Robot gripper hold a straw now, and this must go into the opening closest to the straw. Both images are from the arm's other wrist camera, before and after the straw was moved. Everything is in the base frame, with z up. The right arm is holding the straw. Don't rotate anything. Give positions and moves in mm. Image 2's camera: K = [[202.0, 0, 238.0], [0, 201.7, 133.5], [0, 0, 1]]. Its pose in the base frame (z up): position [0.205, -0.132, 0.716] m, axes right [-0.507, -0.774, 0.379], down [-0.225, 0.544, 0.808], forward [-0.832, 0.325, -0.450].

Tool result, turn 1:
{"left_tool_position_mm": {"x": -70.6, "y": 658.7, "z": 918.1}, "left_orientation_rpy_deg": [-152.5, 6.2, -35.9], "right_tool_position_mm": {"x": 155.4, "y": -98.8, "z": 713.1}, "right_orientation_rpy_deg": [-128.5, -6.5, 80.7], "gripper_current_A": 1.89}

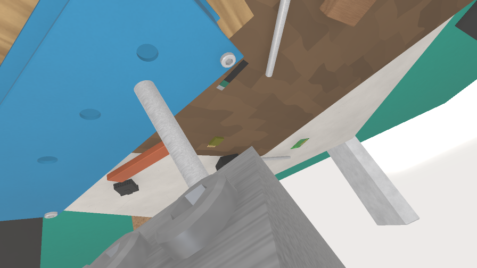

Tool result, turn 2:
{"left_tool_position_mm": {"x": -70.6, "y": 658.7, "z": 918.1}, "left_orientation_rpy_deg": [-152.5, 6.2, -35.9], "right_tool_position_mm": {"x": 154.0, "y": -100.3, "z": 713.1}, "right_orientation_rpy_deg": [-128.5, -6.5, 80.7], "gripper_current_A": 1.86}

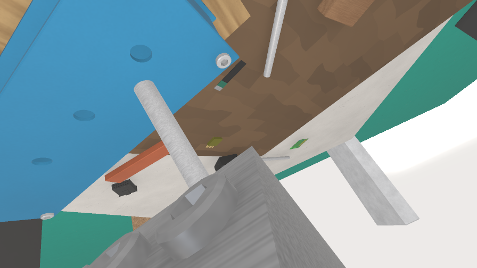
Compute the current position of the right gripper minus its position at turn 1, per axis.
{"x": -1.4, "y": -1.5, "z": 0.0}
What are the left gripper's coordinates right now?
{"x": -70.6, "y": 658.7, "z": 918.1}
